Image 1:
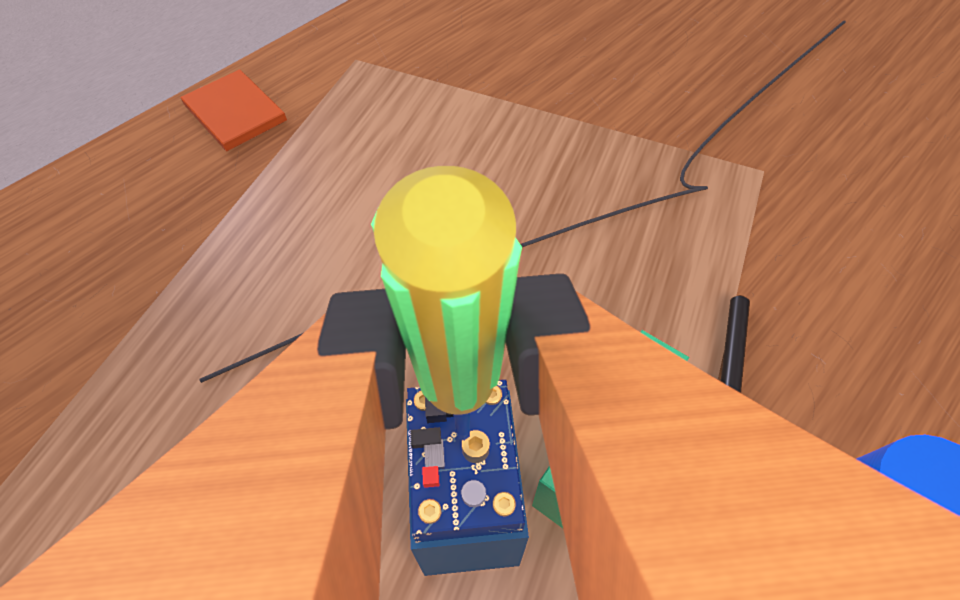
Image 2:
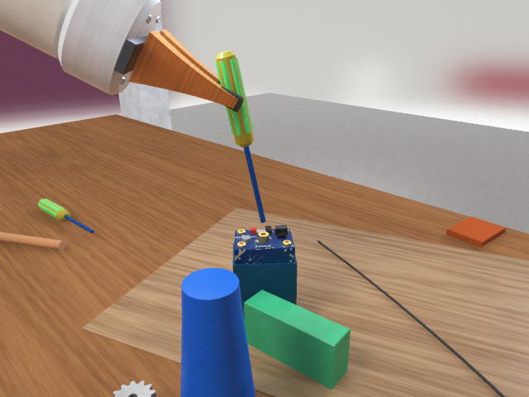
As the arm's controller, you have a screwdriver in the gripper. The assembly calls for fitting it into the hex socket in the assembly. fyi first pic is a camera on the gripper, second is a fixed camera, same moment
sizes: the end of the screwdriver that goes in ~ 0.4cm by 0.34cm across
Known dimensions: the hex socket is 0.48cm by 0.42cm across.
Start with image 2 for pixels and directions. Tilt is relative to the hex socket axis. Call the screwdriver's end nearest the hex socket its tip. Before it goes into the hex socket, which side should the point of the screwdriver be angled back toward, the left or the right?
It should be angled back toward the left.
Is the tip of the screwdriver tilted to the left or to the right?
The tip is tilted to the right.
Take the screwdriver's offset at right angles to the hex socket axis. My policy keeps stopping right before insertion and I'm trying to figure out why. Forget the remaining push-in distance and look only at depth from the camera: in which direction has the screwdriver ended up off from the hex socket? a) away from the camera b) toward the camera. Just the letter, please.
a
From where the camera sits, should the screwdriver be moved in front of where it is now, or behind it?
in front
